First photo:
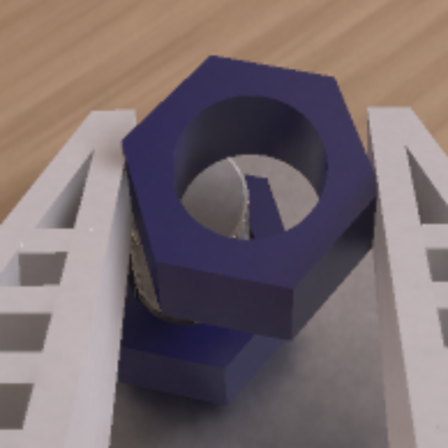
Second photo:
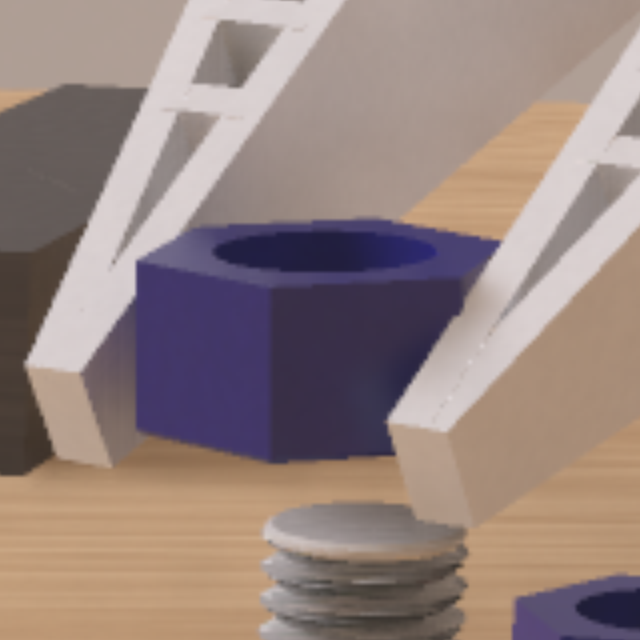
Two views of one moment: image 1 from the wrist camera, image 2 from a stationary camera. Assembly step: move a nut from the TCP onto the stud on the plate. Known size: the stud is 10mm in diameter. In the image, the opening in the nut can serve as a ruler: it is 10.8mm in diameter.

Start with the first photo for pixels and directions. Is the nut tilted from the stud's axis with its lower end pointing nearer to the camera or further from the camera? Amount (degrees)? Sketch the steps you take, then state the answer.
If it were straight, the nut would be seen about 24° from end-on
It's seen about 26° from end-on
Its top leans 26 - 24 = 2° further from the camera, so its lower end points nearer to the camera
Final answer: nearer, 2 degrees
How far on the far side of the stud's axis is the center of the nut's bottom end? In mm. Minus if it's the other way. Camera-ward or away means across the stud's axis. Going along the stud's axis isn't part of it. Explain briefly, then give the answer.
The first photo: lower end at (250, 222), stud at (185, 198)
The second photo: lower end at (323, 422), stud at (366, 523)
Let g be the gap along the axis, d the offset away from the first photo's camera, and s the offset to the right in the first photo
s ≈ 4.7 mm
In the first photo it looks -2.3 mm out along the axis: 0.43 g + 0.9 d - 0.04 s = -2.3
In the second photo it looks 4.8 mm out along the axis: 0.97 g - 0.2 d + 0.1 s = 4.8
Solving: g = 3.6 mm, d = -4.1 mm
Final answer: -4.1
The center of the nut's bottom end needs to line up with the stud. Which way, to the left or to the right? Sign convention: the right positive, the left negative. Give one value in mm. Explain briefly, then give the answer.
Lower end at (250, 222), stud at (185, 198)
Gap along the axis ≈ 3.6 mm
Pushed straight on, it lands at (250, 243)
Its miss has a component of 62.0 px to the right
Scale that way ≈ 13.21 px/mm
Offset = 62.0 / 13.21 = 4.7 mm
Final answer: -4.7
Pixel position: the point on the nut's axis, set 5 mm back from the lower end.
(249, 189)
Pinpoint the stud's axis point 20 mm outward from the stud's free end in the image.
(170, 64)
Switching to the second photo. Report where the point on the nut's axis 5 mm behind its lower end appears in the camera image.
(324, 322)
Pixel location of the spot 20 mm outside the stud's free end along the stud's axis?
(382, 107)
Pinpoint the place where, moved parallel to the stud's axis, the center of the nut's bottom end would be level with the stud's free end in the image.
(321, 495)
